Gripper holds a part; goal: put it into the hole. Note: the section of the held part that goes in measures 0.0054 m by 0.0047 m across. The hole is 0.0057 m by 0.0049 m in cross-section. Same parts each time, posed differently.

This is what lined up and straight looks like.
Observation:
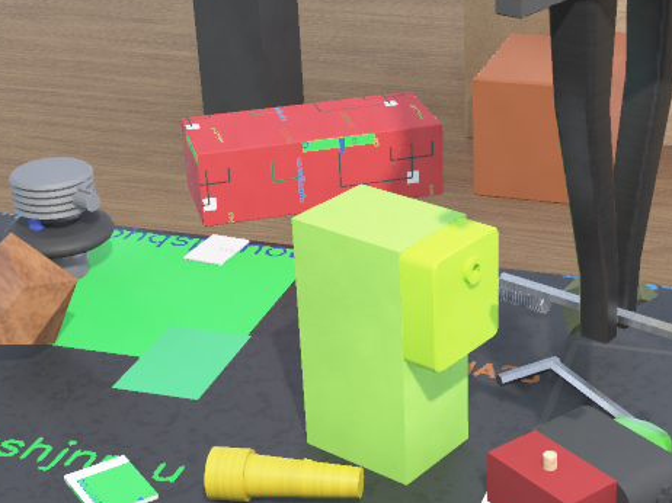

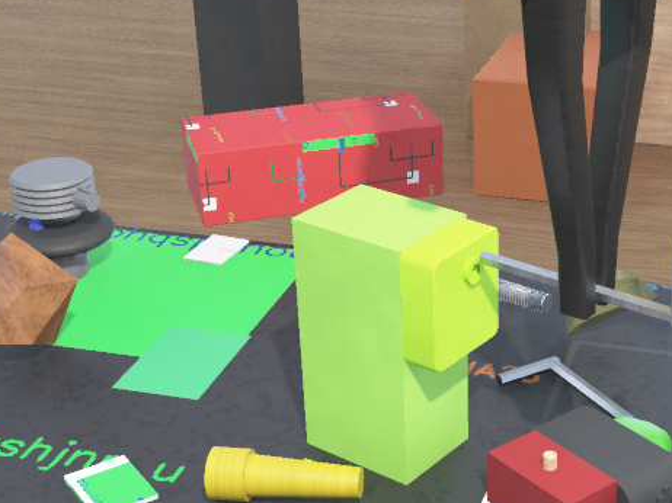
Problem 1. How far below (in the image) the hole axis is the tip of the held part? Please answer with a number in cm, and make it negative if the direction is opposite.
-0.52

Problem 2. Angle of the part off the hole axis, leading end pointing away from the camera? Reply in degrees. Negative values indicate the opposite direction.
0

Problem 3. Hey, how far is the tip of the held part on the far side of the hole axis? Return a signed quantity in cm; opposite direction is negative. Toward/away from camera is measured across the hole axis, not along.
-0.33
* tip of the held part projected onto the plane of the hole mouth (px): [475, 255]

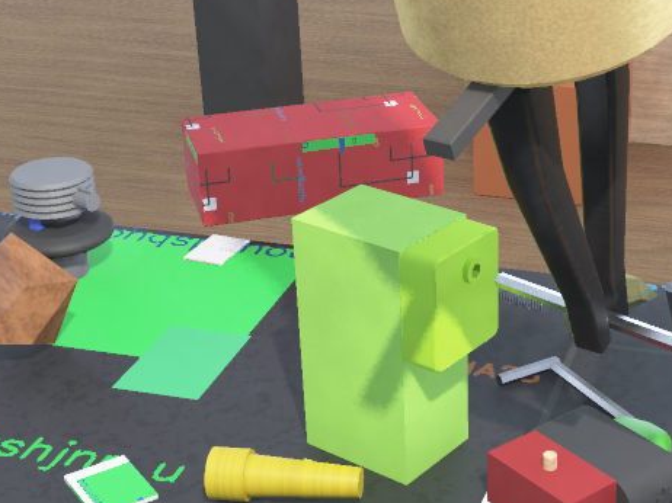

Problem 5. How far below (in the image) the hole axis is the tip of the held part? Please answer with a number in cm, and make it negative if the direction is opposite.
0.05

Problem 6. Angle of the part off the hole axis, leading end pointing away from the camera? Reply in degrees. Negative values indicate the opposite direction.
5

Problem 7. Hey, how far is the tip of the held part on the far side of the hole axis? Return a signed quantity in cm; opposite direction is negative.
-0.15
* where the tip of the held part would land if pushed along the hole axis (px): [473, 271]

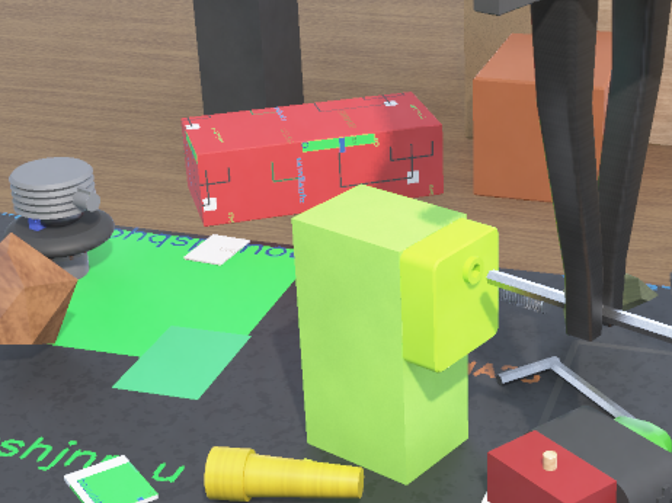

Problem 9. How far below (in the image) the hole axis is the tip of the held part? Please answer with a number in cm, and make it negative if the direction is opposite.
0.04

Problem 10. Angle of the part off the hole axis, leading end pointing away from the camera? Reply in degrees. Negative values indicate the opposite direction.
1

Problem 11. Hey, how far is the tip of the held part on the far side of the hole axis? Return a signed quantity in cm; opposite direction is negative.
-0.11
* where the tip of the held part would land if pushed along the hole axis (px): [474, 271]
